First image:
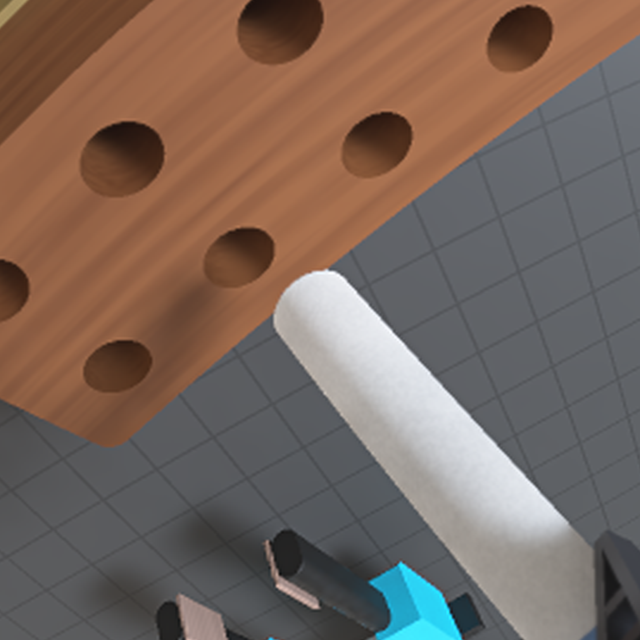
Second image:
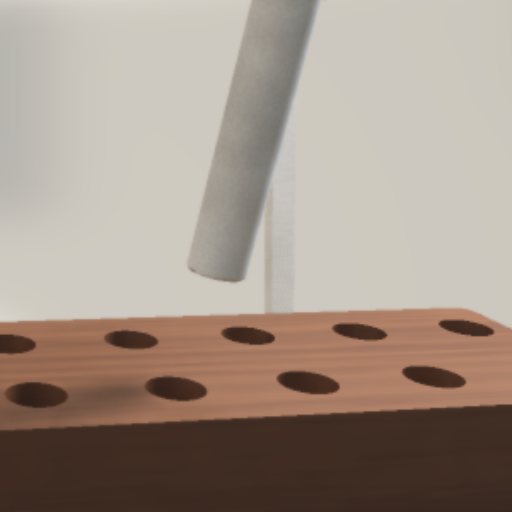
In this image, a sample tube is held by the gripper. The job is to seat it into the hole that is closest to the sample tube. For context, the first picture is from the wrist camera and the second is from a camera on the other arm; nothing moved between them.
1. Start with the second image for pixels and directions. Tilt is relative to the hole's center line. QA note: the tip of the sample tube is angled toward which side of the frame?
Left
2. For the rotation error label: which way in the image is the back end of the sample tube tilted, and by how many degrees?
Right, 8°
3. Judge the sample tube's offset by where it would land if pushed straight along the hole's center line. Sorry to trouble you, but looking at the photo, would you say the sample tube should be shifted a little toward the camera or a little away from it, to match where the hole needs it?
toward
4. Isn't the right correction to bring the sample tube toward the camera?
Yes
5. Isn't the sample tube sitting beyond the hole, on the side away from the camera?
Yes
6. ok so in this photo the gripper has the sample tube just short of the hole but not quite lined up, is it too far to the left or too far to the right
too far to the right
